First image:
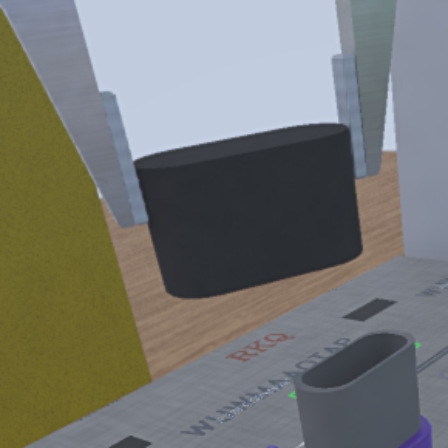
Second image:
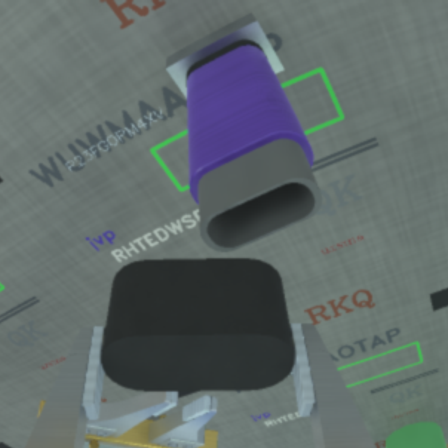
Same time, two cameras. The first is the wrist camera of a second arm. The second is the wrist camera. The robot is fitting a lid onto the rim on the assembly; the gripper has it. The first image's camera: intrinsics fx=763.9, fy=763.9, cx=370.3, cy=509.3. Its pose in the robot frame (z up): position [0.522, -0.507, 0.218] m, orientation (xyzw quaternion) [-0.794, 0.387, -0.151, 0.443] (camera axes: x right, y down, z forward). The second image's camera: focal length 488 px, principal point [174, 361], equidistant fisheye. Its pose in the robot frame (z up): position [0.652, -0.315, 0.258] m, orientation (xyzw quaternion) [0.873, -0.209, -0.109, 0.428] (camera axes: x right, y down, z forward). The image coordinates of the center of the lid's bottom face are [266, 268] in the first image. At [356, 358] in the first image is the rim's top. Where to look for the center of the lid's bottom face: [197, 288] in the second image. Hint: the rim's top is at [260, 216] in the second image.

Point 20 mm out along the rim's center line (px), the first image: [345, 270]
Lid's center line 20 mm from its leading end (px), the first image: [245, 160]
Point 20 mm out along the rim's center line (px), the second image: [270, 264]
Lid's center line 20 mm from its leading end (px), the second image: [197, 354]
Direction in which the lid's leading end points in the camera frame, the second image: [0.02, -0.79, 0.61]
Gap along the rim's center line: 25.0 mm
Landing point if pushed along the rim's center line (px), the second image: [195, 225]
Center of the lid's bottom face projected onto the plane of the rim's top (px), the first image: [286, 384]

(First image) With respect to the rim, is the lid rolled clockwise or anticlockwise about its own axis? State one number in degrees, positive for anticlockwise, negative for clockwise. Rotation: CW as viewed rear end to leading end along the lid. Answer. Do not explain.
-30

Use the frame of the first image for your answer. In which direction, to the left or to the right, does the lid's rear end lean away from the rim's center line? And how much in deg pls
Left, 1 deg

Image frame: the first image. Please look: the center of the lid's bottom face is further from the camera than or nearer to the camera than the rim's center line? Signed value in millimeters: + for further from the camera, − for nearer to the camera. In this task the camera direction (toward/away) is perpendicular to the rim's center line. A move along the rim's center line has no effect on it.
-8.2

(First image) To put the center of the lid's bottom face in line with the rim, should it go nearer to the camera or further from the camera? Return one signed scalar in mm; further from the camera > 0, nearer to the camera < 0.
8.2

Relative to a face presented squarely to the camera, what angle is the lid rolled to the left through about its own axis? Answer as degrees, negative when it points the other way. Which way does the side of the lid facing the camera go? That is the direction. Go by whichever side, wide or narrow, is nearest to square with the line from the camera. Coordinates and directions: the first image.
-15

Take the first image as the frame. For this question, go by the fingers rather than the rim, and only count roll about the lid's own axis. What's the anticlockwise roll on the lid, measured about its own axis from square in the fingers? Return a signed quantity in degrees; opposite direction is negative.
0

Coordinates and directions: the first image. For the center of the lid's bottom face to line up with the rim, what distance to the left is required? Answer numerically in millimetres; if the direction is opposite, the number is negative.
-16.0

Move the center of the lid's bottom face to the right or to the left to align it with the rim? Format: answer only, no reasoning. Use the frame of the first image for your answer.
Right

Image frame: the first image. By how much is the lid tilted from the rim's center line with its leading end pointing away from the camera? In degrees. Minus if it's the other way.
0
